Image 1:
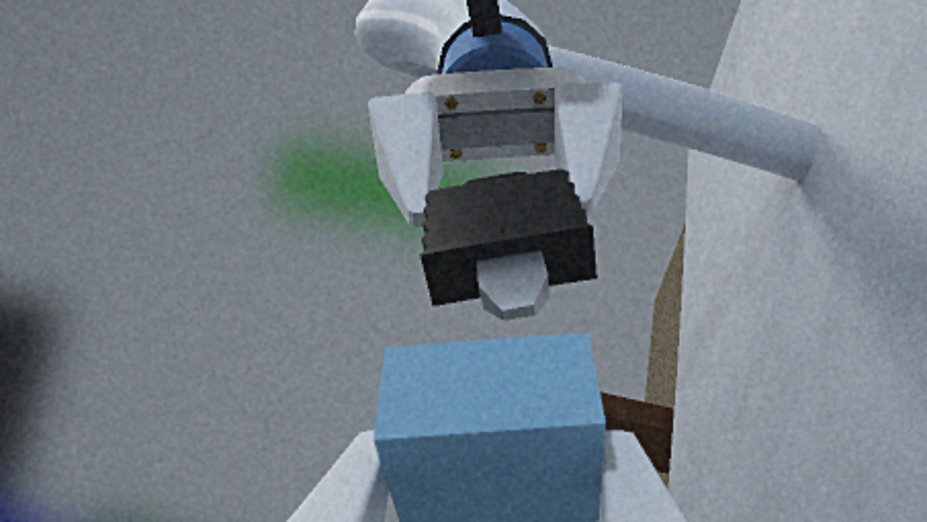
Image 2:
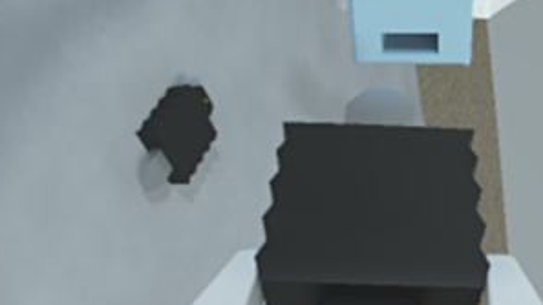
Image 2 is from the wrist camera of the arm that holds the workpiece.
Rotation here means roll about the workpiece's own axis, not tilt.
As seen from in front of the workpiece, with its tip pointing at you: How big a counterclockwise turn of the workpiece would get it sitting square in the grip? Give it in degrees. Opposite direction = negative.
-5
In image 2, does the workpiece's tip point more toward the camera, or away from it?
away
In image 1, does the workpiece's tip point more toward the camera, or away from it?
toward
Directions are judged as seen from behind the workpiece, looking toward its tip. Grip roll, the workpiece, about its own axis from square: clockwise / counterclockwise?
clockwise
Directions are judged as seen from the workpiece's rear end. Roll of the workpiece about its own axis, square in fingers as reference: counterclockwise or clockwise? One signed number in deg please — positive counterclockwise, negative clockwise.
-5
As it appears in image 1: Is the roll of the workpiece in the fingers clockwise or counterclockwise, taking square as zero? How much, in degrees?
counterclockwise, 5°
